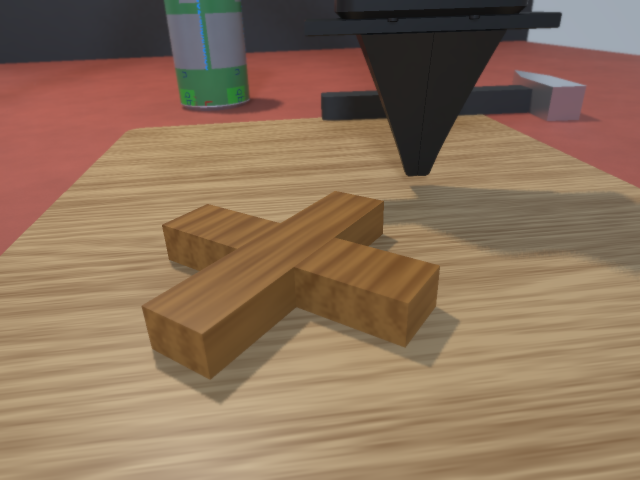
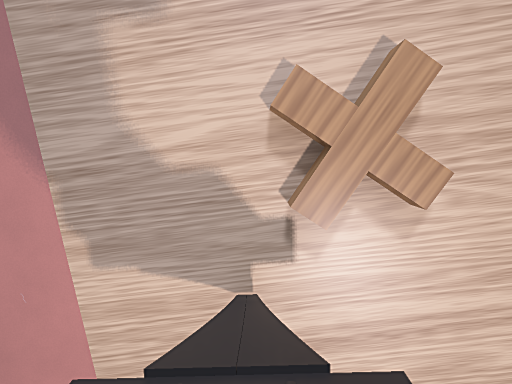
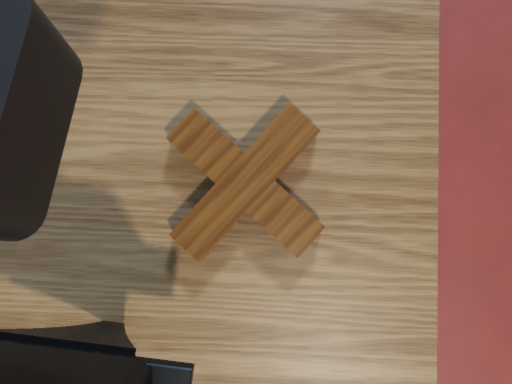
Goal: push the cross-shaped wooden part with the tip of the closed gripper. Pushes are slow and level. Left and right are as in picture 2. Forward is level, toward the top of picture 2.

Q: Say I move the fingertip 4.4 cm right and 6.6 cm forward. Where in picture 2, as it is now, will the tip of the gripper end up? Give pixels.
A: (327, 185)

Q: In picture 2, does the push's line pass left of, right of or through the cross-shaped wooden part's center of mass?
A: Through it

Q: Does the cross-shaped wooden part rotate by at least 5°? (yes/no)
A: no

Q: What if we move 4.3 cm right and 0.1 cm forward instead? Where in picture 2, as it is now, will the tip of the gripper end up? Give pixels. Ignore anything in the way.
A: (321, 296)

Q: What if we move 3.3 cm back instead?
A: (247, 349)
